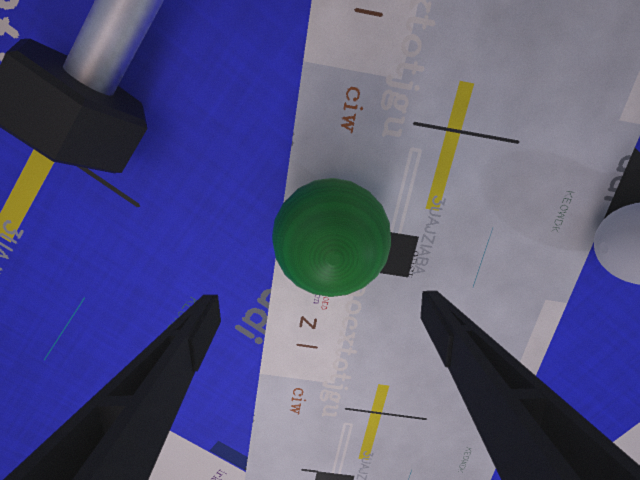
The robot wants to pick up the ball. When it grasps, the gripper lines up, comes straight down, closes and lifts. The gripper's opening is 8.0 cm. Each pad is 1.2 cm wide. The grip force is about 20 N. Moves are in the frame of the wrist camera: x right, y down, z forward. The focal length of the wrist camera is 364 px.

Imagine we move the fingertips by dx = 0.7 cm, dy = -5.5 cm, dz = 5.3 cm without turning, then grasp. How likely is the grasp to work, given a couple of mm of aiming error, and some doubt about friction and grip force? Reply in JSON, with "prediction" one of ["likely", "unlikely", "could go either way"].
{"prediction": "unlikely"}

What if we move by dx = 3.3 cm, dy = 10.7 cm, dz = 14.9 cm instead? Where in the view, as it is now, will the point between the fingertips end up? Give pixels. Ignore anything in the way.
(360, 405)

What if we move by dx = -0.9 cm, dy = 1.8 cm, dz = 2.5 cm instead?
(301, 335)
